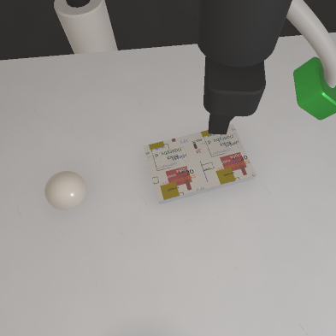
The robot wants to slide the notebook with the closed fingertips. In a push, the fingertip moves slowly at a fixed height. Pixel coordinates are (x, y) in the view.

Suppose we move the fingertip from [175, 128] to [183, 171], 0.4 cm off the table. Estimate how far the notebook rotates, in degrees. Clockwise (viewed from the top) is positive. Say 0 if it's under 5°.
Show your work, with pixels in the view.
In the view, it goes mostly down.
The center of mass is at [198, 162].
The push's line passes left of the center of mass.
Pushing down, left of the center of mass, turns it counterclockwise.
Answer: -30
